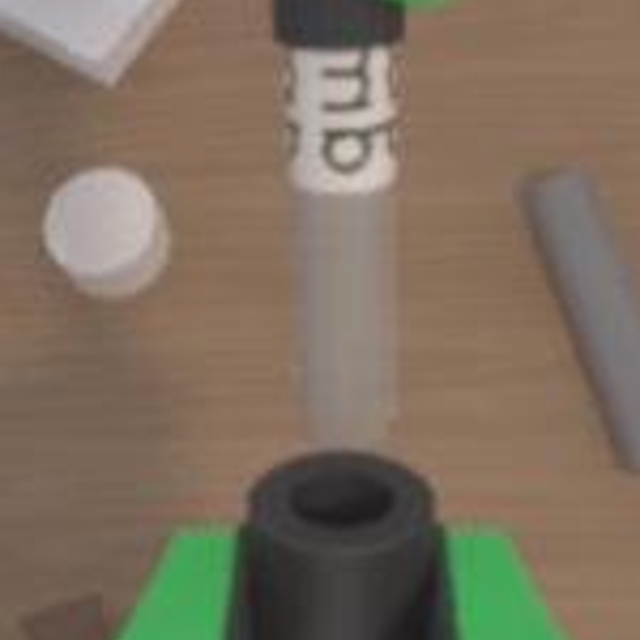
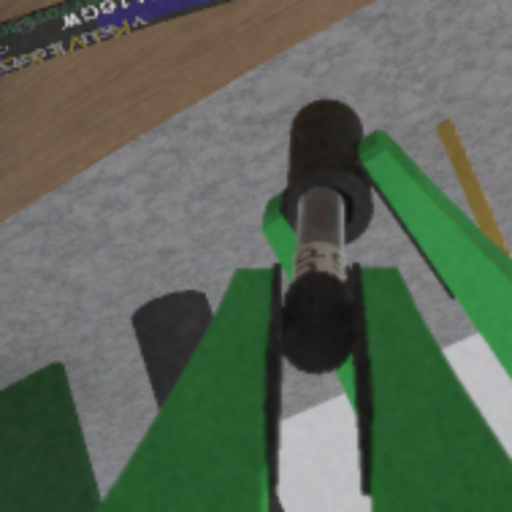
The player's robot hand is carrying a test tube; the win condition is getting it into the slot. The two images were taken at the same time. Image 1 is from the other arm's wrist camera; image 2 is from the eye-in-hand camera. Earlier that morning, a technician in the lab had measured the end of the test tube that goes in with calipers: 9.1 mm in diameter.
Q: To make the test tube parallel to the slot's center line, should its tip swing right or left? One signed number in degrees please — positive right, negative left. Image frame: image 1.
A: -1.0
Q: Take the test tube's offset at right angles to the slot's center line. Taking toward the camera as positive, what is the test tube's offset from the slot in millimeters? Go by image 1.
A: -4 mm
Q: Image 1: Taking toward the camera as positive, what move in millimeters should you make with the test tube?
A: 4 mm
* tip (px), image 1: (346, 426)
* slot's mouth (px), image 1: (341, 497)
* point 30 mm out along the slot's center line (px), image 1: (341, 203)
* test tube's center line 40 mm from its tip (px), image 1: (339, 17)
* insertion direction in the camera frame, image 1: [0.00, 0.81, 0.59]
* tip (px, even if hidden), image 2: (321, 205)
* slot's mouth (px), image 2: (329, 209)
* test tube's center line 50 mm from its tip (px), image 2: (317, 337)
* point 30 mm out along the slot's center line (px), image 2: (332, 279)
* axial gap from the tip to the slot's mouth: 6 mm
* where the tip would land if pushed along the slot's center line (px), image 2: (320, 194)
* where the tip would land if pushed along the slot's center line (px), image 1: (346, 475)
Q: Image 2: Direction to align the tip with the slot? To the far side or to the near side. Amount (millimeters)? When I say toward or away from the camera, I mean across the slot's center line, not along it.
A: far side, 4 mm
